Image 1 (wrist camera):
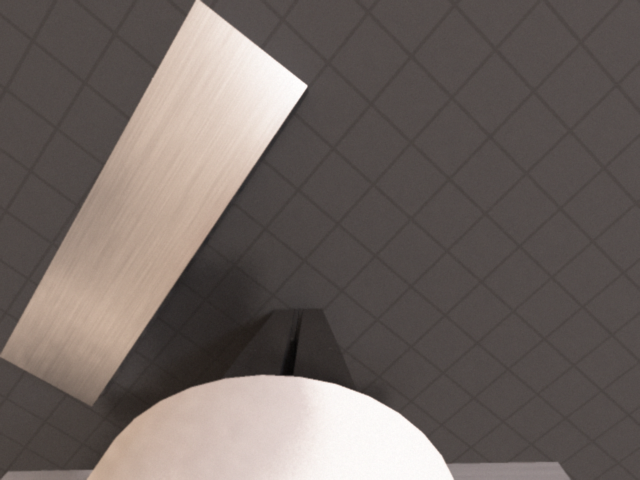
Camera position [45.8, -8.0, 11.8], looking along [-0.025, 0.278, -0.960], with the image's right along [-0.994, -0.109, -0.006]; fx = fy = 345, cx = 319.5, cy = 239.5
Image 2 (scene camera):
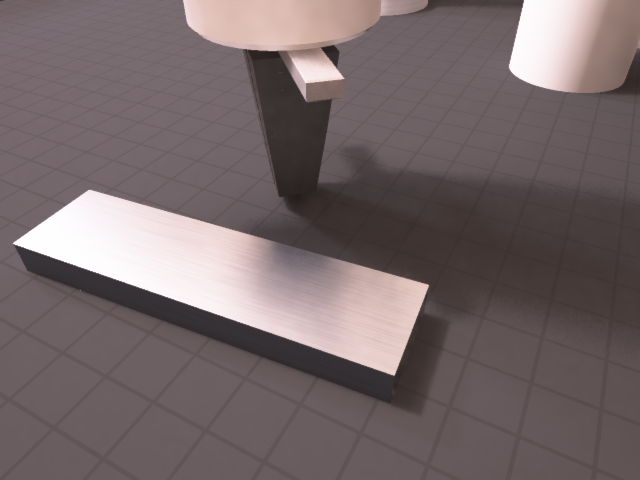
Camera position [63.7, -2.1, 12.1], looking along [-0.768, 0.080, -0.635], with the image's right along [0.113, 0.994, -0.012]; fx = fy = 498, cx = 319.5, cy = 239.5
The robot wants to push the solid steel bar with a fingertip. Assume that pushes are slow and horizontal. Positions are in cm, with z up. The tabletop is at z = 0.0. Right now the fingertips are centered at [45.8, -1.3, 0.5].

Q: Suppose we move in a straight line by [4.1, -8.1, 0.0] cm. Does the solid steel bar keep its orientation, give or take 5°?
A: No.

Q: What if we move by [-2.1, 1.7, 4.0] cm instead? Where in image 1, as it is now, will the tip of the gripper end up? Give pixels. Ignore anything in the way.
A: [363, 466]
